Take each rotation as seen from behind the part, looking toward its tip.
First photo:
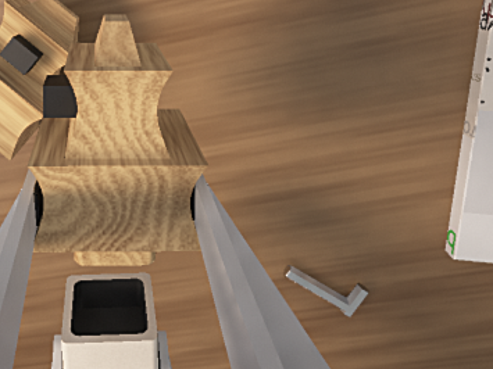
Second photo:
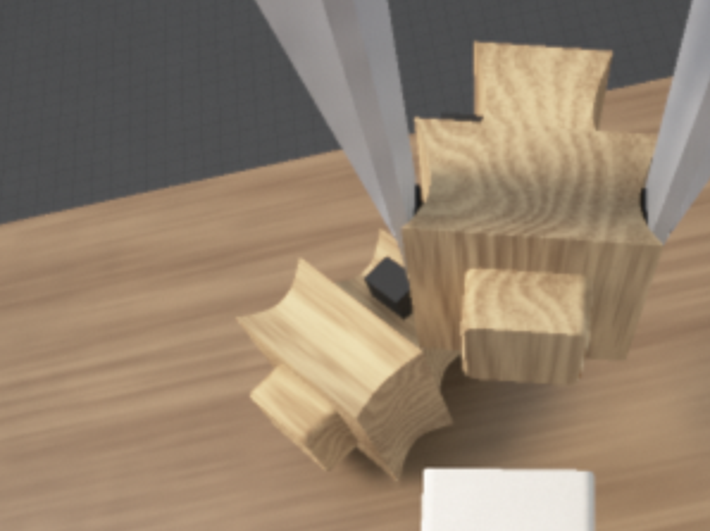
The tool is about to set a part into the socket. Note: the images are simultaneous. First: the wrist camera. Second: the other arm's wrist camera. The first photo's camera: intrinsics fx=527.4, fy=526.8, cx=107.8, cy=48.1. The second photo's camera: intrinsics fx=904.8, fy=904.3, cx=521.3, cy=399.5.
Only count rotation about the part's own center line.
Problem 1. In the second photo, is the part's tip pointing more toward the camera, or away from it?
Toward
